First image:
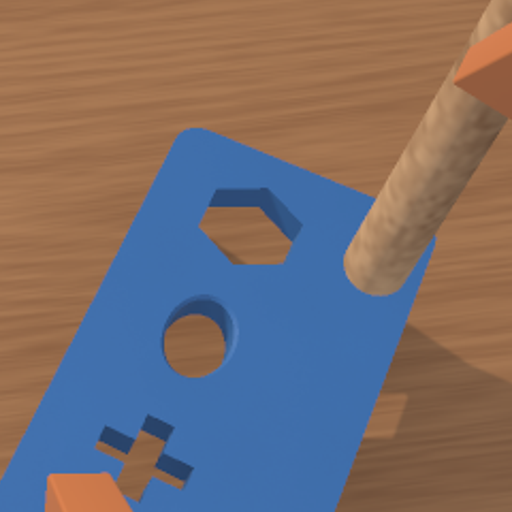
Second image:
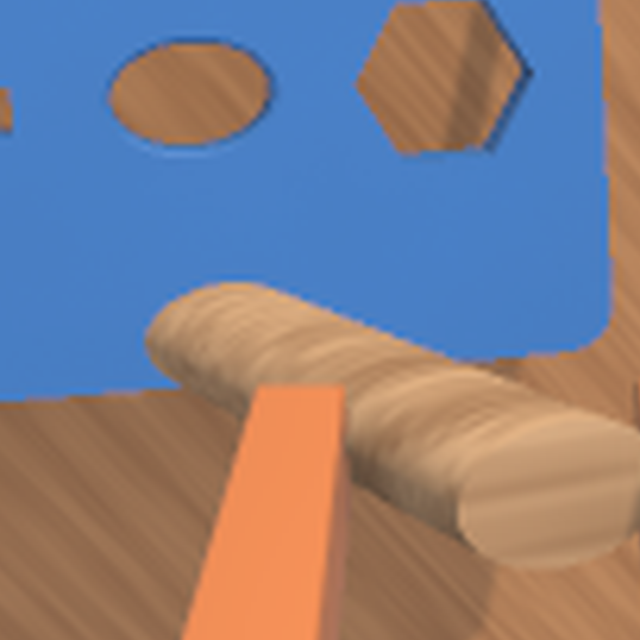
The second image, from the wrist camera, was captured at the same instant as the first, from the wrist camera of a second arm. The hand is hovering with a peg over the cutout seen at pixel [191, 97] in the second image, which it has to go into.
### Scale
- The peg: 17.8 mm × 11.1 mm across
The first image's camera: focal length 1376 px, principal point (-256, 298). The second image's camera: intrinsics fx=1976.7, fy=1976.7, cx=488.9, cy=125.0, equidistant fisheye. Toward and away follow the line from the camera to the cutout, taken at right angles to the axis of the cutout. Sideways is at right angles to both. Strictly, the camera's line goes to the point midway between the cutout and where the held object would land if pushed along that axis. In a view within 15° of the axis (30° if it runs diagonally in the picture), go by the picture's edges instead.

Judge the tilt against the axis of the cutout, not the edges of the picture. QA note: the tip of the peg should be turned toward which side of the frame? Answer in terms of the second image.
Right

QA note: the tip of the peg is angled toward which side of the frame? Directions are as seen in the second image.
Left

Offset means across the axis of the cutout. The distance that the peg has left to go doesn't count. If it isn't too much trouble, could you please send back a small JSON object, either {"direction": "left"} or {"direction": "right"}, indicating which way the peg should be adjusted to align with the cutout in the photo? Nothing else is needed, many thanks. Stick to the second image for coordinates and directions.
{"direction": "left"}

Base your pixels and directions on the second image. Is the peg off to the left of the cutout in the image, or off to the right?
It's off to the right.

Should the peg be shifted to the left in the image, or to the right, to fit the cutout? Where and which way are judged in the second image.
It should be shifted to the left.

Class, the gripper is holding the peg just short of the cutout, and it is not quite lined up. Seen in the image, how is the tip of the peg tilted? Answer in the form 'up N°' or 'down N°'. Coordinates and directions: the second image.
down 2°

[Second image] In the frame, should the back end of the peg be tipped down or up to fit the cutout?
down

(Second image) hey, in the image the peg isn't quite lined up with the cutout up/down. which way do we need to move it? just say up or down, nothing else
up

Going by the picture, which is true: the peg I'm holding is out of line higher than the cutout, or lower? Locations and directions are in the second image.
lower
